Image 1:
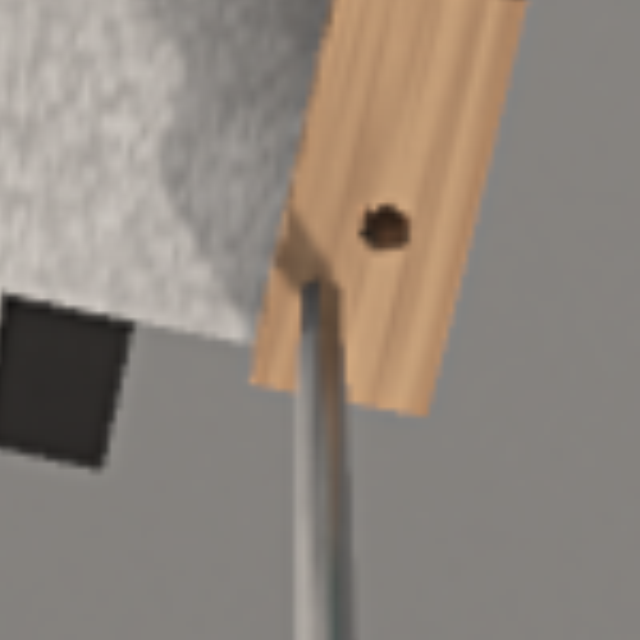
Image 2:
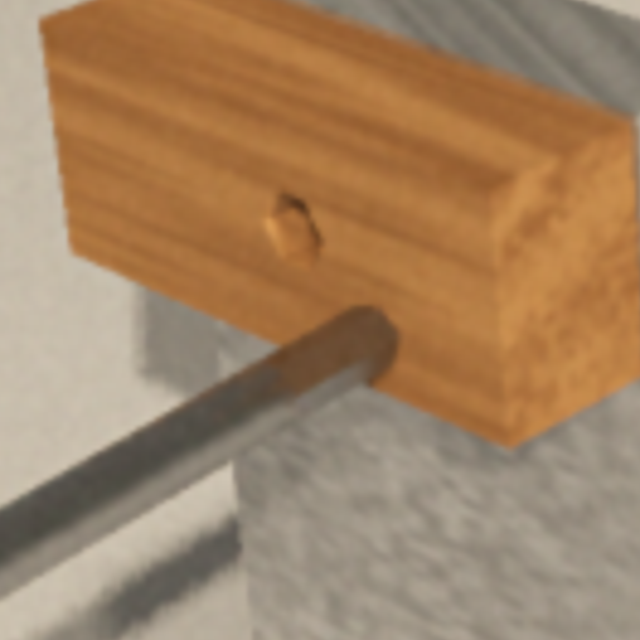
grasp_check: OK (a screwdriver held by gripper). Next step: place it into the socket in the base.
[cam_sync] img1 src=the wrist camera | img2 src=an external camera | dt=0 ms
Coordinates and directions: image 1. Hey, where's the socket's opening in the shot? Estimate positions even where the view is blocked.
(384, 227)
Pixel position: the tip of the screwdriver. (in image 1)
(320, 294)
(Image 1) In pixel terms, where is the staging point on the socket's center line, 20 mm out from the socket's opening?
(390, 303)
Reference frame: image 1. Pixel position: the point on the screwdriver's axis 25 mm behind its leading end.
(323, 439)
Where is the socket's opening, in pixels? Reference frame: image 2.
(292, 231)
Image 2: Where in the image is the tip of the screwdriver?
(376, 333)
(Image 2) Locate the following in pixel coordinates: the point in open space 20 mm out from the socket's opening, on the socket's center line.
(28, 351)
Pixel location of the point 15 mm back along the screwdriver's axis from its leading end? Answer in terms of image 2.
(211, 430)
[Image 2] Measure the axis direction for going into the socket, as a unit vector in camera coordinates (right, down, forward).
[0.66, -0.34, 0.67]
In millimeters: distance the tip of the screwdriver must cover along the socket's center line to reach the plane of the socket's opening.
0.5 mm
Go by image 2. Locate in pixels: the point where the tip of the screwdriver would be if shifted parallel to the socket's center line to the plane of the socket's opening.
(382, 330)
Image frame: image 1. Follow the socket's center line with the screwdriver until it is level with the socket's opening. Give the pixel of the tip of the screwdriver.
(320, 292)
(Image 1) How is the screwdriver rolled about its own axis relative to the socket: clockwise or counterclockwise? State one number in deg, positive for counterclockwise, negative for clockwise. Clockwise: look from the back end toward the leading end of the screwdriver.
12
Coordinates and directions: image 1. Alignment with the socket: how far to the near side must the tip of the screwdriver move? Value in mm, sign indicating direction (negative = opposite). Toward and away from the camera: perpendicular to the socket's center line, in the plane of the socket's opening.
6.3
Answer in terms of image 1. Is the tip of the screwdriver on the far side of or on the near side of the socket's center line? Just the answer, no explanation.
Far side
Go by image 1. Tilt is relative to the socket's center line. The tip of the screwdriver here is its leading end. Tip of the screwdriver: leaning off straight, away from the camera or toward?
Toward
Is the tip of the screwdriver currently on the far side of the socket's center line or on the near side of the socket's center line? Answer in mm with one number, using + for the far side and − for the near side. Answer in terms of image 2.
-4.1
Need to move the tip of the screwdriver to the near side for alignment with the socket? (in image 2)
No
